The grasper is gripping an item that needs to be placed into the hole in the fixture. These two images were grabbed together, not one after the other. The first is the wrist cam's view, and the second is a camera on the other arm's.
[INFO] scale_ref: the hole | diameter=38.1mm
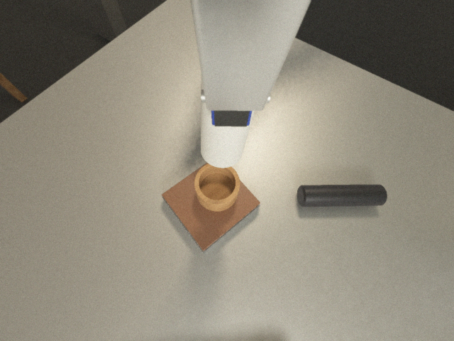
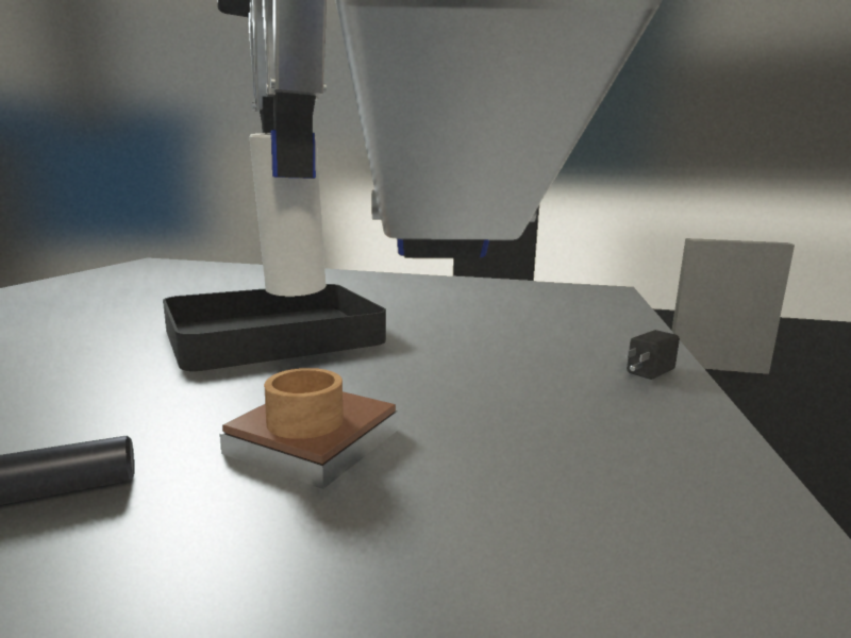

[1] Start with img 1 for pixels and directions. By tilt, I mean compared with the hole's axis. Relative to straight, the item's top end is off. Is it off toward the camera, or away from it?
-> away

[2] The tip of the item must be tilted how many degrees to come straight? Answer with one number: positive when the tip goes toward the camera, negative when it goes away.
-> -5°

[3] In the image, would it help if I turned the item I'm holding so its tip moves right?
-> Yes

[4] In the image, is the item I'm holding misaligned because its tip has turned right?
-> No

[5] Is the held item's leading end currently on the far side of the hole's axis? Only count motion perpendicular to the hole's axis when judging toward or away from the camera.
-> Yes
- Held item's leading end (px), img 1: (221, 149)
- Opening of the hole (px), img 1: (217, 182)
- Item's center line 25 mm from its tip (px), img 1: (224, 129)
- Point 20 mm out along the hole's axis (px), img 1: (217, 174)
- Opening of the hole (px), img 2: (303, 381)
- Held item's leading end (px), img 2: (295, 286)
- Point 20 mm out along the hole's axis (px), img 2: (302, 350)
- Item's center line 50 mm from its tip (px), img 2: (288, 199)
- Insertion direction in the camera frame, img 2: [-0.02, 0.97, 0.26]
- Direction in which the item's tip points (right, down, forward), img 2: [-0.01, 0.93, 0.36]
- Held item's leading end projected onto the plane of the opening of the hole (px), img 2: (299, 384)
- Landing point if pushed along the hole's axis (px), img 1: (220, 178)

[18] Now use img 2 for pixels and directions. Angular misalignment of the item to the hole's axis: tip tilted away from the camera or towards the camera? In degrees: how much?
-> Away, 6°

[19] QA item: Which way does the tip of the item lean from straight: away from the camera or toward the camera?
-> The tip leans 6° away from the camera.
